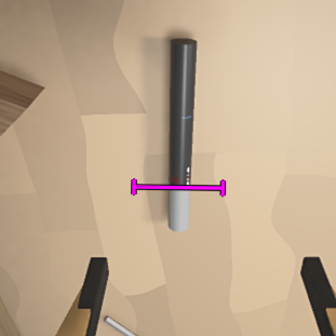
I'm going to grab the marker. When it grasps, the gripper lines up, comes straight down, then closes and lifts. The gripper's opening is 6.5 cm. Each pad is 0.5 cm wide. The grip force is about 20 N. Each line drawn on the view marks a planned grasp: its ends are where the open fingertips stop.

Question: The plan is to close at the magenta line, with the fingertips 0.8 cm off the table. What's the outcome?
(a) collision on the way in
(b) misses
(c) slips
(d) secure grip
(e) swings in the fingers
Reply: d
